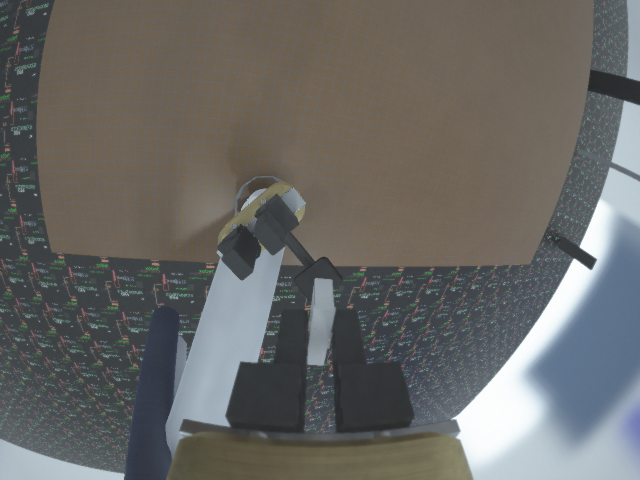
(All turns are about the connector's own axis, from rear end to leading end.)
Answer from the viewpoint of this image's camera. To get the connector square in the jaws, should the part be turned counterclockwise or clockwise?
counterclockwise
